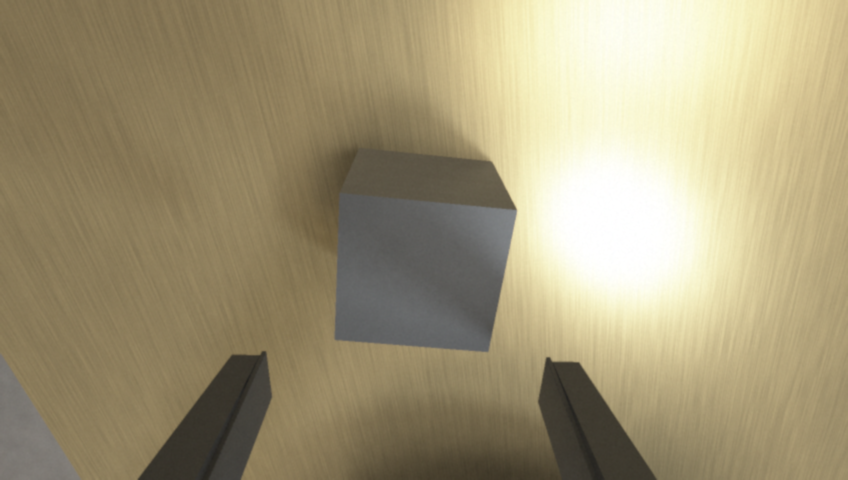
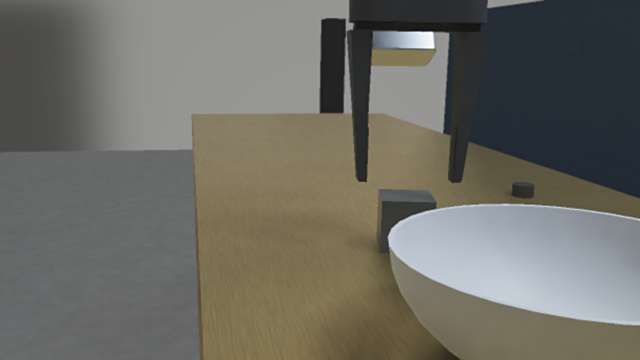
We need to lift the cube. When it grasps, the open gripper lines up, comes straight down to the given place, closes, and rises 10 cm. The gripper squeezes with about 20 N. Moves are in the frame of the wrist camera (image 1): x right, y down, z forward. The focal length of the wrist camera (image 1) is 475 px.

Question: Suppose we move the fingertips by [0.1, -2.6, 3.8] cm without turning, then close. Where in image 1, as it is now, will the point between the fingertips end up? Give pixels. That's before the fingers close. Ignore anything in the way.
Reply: [415, 264]

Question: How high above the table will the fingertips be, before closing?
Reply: 1.4 cm

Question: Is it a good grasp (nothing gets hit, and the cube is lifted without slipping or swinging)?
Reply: Yes.
